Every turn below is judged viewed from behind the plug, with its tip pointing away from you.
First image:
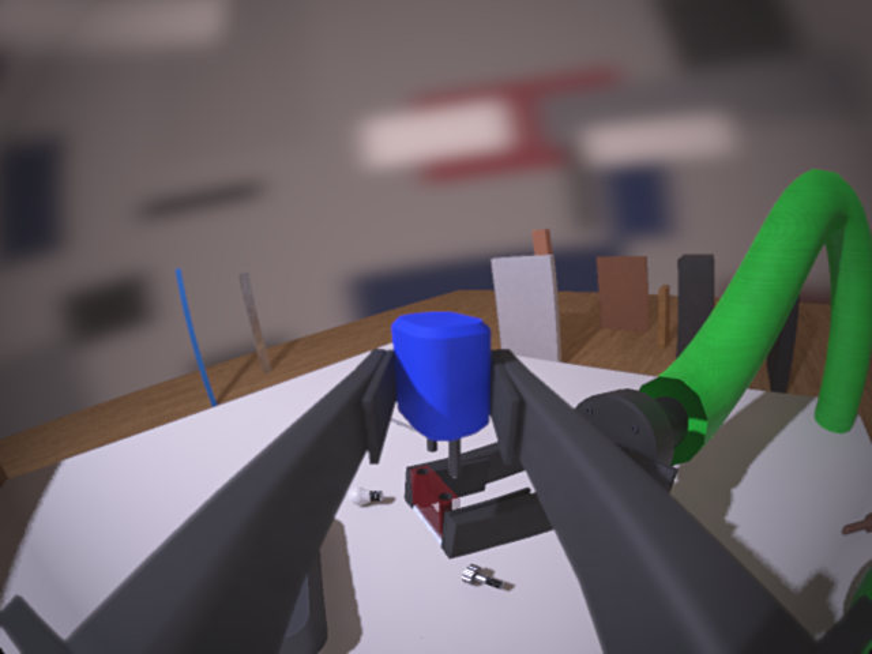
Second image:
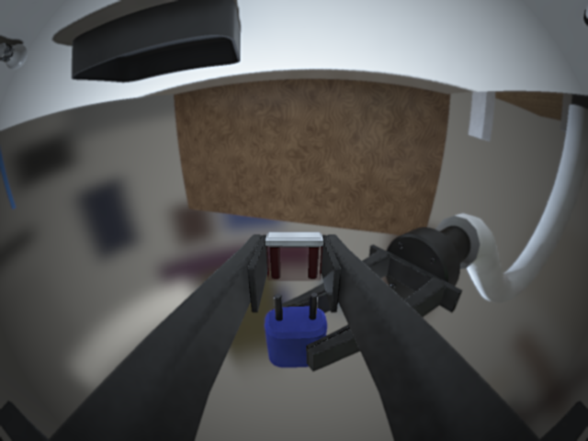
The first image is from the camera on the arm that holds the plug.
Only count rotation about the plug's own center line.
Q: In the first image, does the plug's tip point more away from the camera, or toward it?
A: Away
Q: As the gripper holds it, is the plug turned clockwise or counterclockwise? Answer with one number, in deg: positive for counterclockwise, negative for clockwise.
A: 26
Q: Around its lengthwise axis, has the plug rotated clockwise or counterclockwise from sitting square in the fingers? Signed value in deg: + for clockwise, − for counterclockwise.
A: -26
